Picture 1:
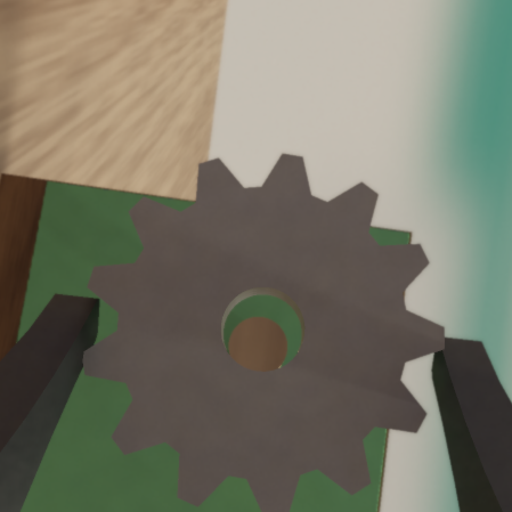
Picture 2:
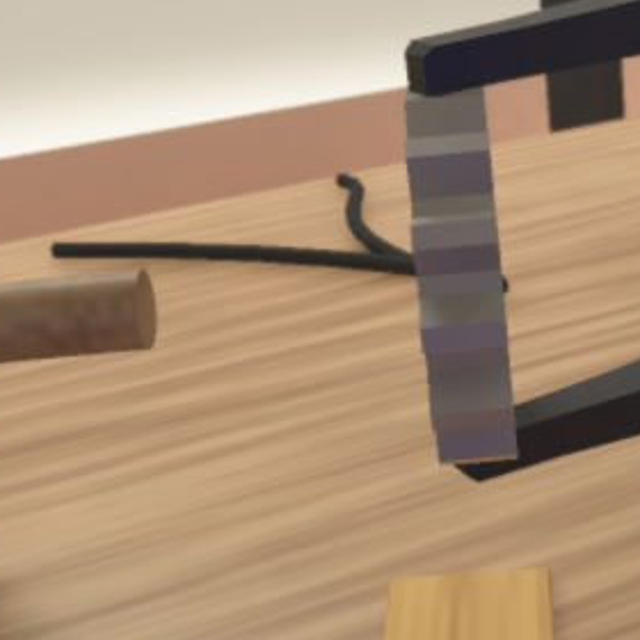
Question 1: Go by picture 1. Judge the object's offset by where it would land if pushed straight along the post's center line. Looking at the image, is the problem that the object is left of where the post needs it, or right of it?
It's right of it.
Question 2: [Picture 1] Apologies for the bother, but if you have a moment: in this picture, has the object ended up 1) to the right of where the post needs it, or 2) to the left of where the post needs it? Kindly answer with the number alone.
1
